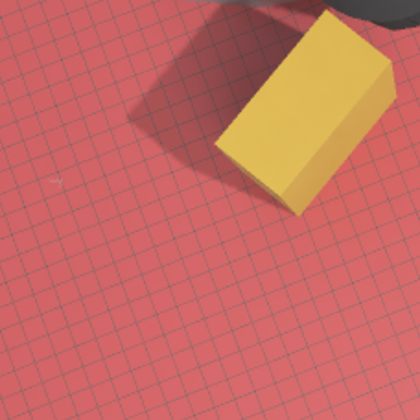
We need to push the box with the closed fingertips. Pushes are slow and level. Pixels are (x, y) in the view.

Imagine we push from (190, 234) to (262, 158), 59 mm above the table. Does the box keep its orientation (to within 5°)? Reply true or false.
true
